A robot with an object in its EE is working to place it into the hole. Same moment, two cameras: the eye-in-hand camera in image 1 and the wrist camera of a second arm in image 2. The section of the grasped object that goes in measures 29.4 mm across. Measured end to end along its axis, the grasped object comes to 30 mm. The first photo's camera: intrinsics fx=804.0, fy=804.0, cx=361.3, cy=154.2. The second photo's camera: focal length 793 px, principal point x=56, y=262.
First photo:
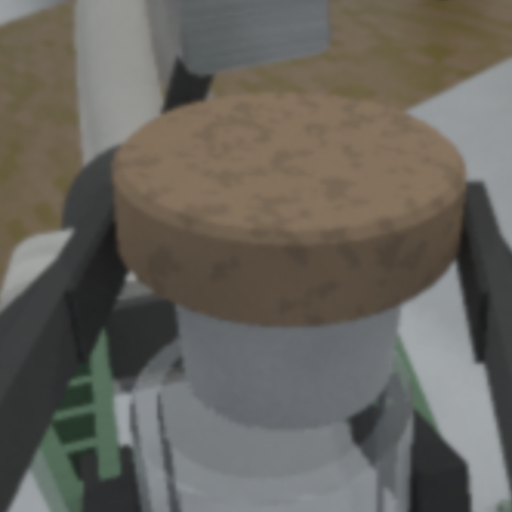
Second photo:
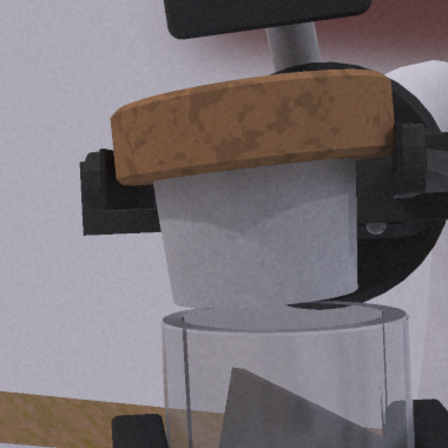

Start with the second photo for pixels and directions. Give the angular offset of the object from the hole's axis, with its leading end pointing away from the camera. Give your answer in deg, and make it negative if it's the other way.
1

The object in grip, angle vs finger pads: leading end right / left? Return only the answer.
Right

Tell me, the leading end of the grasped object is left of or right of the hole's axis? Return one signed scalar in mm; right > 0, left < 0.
-2.3

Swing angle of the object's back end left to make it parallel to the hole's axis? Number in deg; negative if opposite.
-3

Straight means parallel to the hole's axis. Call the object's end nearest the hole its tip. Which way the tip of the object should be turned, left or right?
It should be turned to the left.

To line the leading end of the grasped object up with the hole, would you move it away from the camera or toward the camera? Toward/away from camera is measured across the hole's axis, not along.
Away
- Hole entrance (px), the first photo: x=273, y=389
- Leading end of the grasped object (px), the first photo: x=289, y=356
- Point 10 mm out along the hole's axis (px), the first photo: x=270, y=327
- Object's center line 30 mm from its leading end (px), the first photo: x=292, y=151
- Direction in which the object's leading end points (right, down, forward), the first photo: [-0.05, 0.91, 0.41]
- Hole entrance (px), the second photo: x=279, y=314
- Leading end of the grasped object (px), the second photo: x=262, y=294
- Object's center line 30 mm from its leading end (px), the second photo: x=244, y=99
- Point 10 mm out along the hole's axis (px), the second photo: x=276, y=250
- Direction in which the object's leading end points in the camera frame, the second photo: [0.11, 0.99, 0.06]
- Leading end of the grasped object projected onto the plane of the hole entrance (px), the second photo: x=263, y=316
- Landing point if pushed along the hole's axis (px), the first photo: x=290, y=377
